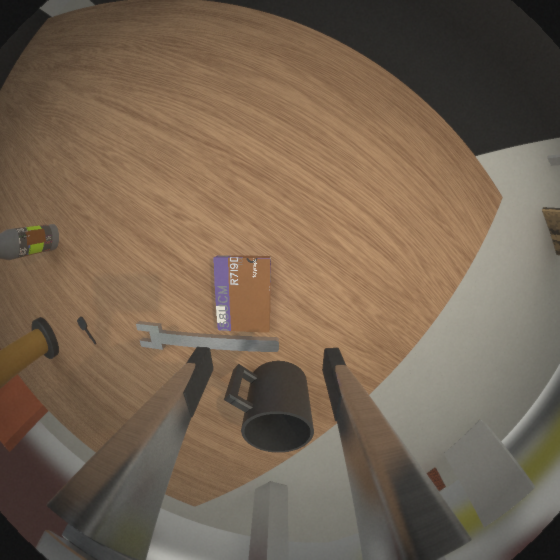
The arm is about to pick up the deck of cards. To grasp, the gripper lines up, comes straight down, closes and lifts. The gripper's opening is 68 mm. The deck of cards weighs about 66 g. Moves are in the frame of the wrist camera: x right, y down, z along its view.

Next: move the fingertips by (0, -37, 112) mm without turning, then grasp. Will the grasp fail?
Yes.
